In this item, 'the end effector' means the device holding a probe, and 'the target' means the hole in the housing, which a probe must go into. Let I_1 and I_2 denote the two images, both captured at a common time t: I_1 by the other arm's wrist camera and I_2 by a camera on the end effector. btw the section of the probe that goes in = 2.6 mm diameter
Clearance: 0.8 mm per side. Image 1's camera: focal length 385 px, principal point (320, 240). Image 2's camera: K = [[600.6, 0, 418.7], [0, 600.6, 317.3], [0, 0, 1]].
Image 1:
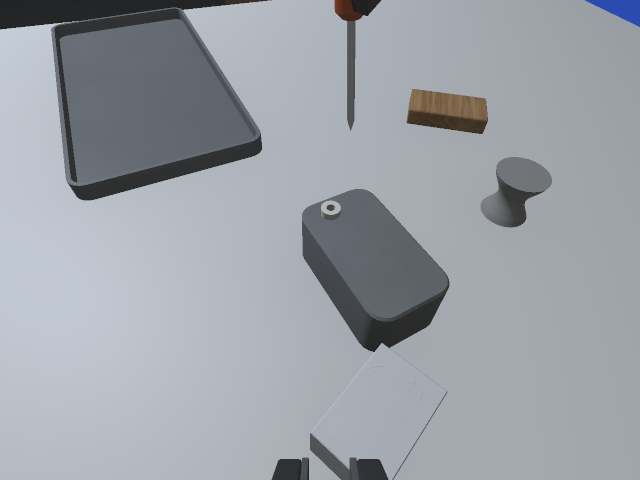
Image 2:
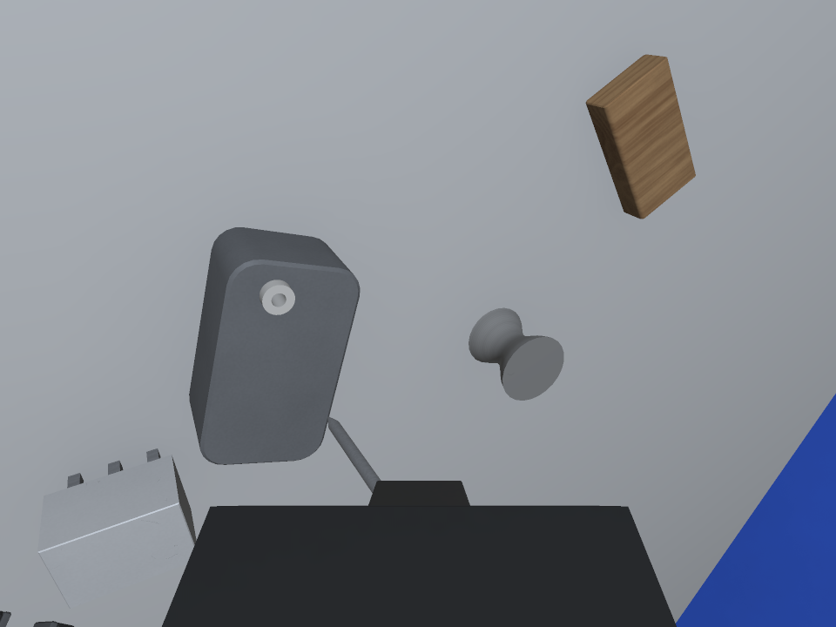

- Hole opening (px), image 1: (330, 207)
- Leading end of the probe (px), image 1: (350, 130)
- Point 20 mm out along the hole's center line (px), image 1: (332, 173)
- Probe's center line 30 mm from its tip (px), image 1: (351, 38)
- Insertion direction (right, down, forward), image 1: [-0.02, 0.64, 0.77]
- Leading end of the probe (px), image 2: (328, 417)
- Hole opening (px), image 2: (278, 300)
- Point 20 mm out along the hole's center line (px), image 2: (298, 333)
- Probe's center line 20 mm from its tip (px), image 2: (361, 465)
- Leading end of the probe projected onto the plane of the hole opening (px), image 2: (279, 325)
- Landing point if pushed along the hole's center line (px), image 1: (342, 217)
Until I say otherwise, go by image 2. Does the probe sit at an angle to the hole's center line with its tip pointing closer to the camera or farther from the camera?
Farther
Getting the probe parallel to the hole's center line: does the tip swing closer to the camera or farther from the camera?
Closer
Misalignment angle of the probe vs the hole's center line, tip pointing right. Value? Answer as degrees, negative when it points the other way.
-4
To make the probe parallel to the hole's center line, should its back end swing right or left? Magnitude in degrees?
Left, 4 degrees
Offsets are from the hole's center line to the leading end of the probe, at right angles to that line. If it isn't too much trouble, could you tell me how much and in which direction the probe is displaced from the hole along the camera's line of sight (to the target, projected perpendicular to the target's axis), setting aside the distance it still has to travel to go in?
7.0 mm away from the camera
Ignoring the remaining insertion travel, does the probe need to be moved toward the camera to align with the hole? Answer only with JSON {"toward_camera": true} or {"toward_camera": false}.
{"toward_camera": true}
